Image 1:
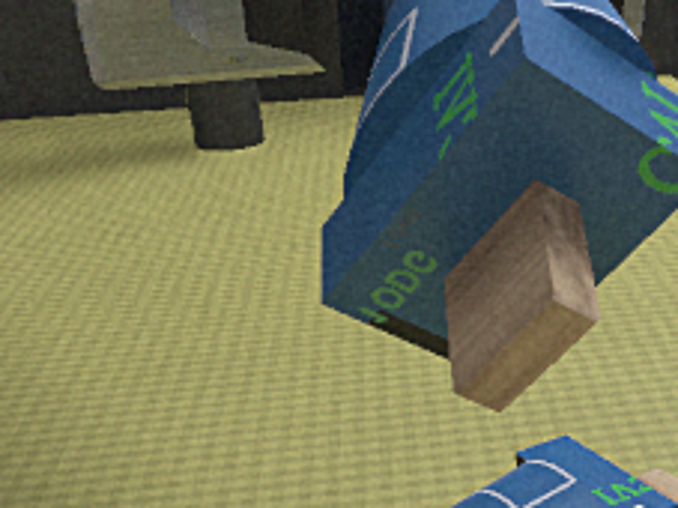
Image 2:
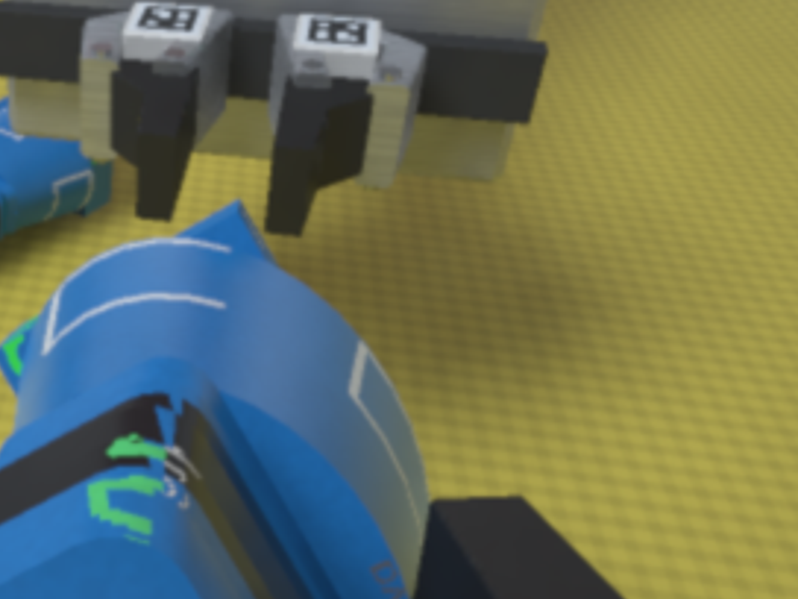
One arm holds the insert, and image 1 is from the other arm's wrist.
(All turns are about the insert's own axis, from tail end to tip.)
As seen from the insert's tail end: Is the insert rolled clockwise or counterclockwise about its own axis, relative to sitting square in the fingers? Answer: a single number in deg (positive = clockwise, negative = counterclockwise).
-31
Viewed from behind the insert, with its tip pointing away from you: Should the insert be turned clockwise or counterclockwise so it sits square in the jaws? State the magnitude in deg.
31° clockwise
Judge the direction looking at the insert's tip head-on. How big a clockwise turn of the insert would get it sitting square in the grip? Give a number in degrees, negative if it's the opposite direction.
-31
